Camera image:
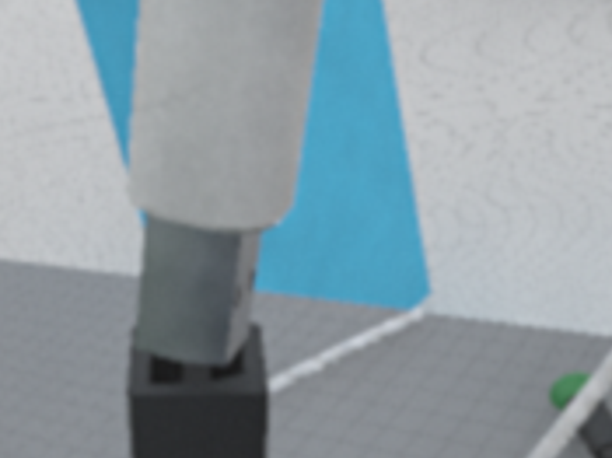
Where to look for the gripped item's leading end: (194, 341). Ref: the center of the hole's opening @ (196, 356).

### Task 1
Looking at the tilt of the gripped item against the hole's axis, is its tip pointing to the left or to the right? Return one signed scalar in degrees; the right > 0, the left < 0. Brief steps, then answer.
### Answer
Tip at (194, 341)
20 mm back along its center line: (220, 101)
If it were straight, that would be at (189, 100)
The difference has a component of 31.7 px to the right
At about 13.68 px/mm, that's 31.7 / 13.68 = 2.3 mm
Its rear end leans asin(2.3 / 20) = 7° that way, so its tip points to the left
=> -7
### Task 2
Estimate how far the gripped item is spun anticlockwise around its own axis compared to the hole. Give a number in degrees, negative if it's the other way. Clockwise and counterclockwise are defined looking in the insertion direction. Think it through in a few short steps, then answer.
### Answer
Across its tip, its midline runs from (153, 330) to (236, 352)
Matched to the hole, that would run from (150, 337) to (239, 344)
So it's rolled about 21° clockwise
=> -21
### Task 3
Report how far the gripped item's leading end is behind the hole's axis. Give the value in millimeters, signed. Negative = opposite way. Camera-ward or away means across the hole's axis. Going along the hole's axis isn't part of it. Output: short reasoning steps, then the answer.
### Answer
Tip at (194, 341), hole at (196, 356)
Gap along the axis ≈ 2.6 mm
Pushed straight in, it lands at (195, 369)
Its miss has a component of 12.3 px toward the viewer
Scale that way ≈ 5.93 px/mm
Offset = 12.3 / 5.93 = 2.1 mm
=> -2.1
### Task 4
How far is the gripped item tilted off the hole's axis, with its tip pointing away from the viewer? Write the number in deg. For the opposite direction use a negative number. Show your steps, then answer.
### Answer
If it were straight, the gripped item would be seen about 61° from end-on
It's seen about 62° from end-on
Its rear end leans 62 - 61 = 1° away from the viewer, so its tip points toward the viewer
=> -1
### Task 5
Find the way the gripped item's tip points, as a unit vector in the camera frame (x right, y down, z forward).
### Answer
[-0.09, 0.88, 0.47]
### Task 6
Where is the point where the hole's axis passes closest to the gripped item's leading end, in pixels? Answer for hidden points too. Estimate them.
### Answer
(196, 329)
